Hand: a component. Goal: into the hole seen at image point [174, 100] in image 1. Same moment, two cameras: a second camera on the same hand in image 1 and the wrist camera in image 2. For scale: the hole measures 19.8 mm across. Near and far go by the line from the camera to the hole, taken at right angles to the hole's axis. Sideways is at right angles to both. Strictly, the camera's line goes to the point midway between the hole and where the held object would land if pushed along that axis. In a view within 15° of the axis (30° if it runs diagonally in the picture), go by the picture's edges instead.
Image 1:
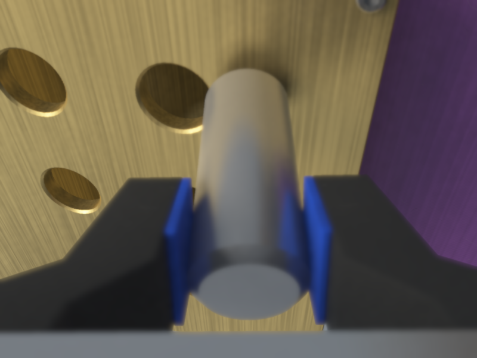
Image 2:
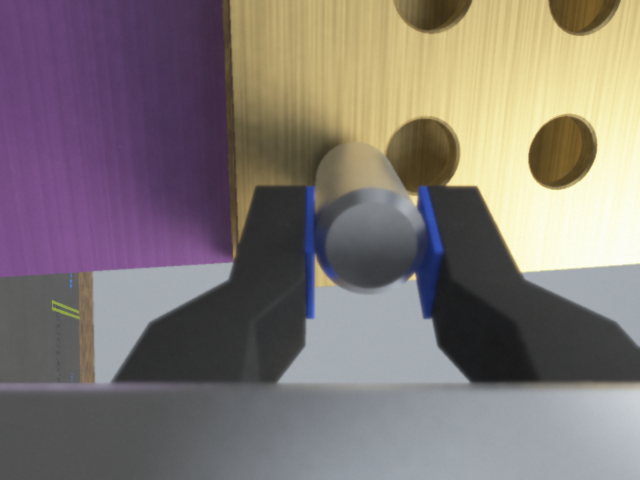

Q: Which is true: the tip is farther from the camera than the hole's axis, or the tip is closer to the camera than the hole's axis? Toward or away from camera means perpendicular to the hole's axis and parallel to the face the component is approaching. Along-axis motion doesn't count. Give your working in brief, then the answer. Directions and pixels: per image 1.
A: Image 1: tip at (246, 101), hole at (174, 100)
Image 2: tip at (354, 178), hole at (422, 156)
Let g be the gap along the axis, d the offset away from image 1's camera, and s the offset to the right in image 1
s ≈ 16.0 mm
In image 1 it looks -8.4 mm out along the axis: 0.63 g + 0.77 d - 0.08 s = -8.4
In image 2 it looks 12.5 mm across the axis (down is positive): -1.0 d + 0.03 s = 12.5
Solving: g = 3.4 mm, d = -12.0 mm
Answer: Closer

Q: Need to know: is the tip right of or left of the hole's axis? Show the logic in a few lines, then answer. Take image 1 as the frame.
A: Tip at (246, 101), hole at (174, 100)
Gap along the axis ≈ 3.4 mm
Pushed straight in, it lands at (249, 93)
Its miss has a component of 64.5 px right
Scale that way ≈ 4.04 px/mm
Offset = 64.5 / 4.04 = 16.0 mm
Answer: Right

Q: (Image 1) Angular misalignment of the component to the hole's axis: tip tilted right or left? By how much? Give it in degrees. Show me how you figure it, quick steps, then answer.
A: Tip at (246, 101)
50 mm back along its center line: (248, 280)
If it were straight, that would be at (184, 274)
The difference has a component of 58.8 px right
At about 6.24 px/mm, that's 58.8 / 6.24 = 9.4 mm
Its back end leans asin(9.4 / 50) = 11° that way, so its tip points left
Answer: Left, 11°

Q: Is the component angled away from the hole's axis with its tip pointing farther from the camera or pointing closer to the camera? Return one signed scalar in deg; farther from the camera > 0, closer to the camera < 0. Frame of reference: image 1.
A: +5
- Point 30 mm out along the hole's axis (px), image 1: (130, 179)
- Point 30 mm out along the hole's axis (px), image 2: (473, 182)
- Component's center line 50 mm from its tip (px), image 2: (370, 241)
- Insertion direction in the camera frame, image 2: [-0.21, -0.31, 0.93]
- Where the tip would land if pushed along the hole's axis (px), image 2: (350, 175)
